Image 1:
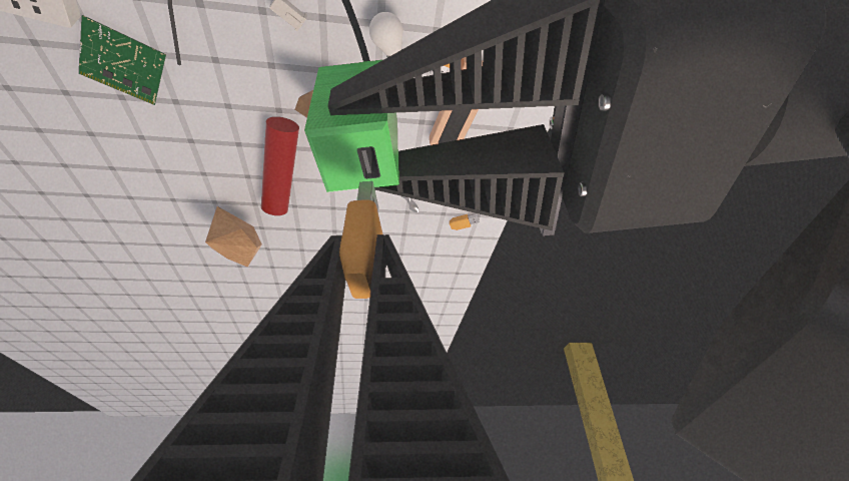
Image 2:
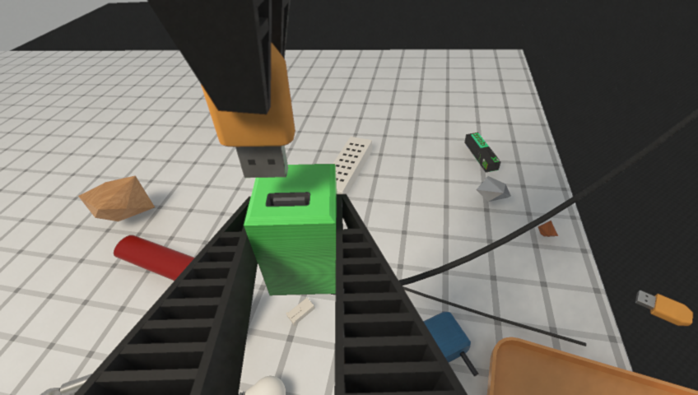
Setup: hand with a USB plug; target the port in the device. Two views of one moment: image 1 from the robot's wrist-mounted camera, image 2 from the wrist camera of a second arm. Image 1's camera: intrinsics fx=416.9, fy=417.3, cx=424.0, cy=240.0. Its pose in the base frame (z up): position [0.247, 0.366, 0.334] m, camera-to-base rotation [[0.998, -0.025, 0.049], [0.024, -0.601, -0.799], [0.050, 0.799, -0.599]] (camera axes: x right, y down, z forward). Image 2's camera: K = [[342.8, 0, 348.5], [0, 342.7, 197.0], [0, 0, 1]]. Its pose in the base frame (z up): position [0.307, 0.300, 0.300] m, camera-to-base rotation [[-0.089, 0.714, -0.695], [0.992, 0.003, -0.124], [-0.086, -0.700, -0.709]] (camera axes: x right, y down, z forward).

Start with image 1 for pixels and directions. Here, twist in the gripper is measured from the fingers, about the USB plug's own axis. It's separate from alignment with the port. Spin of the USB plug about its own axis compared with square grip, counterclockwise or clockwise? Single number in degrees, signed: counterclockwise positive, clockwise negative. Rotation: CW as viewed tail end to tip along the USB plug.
5

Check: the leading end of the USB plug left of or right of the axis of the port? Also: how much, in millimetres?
1 mm right

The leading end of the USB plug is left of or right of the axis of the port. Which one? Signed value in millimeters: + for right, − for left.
1

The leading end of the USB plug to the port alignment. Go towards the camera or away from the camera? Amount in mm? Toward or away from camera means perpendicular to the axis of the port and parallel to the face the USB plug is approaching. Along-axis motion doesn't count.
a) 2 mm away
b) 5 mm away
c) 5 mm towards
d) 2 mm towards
c

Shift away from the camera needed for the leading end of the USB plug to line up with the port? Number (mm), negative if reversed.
-5

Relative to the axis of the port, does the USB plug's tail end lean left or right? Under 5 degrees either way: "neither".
neither

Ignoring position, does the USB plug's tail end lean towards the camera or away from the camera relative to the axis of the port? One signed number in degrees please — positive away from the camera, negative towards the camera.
1
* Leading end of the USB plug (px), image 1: (369, 194)
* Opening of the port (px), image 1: (369, 163)
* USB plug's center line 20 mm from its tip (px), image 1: (364, 240)
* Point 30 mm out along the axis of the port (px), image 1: (365, 228)
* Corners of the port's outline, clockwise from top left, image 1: (357, 148), (373, 147), (380, 176), (365, 178)
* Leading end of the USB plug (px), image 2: (266, 173)
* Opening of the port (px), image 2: (288, 199)
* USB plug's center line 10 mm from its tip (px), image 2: (260, 143)
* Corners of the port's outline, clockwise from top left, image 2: (268, 193), (309, 192), (308, 205), (266, 206)
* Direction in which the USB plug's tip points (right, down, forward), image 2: [0.01, 0.73, 0.68]
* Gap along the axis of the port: 10 mm
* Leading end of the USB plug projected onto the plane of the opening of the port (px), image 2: (273, 198)
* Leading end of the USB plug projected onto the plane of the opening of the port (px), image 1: (370, 174)

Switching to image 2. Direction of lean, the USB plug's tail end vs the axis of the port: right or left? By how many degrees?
1 degree right

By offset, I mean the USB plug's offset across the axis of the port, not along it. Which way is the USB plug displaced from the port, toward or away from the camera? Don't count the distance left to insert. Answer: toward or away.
away

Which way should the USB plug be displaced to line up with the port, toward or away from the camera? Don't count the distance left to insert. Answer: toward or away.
toward
